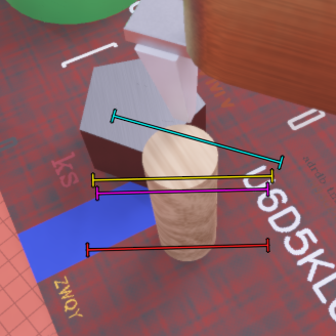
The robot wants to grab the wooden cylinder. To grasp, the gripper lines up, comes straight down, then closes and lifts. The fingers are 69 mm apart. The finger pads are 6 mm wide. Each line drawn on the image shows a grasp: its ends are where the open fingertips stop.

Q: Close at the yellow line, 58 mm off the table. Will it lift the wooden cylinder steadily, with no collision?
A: Yes
